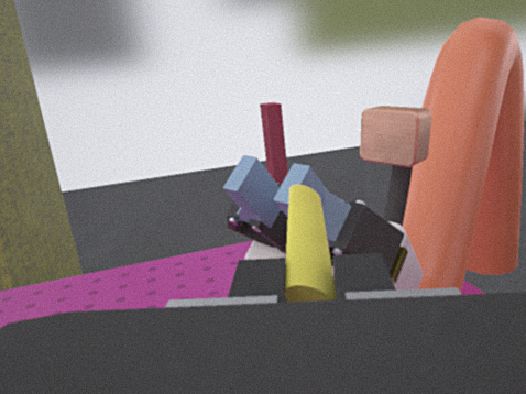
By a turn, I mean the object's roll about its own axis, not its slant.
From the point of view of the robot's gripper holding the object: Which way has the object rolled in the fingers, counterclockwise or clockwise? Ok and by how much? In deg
clockwise, 30.0°
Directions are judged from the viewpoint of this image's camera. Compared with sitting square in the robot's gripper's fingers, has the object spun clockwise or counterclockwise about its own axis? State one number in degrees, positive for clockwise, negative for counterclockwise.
30.0
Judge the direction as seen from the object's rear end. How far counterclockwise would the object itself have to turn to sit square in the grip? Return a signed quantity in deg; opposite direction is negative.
30.0
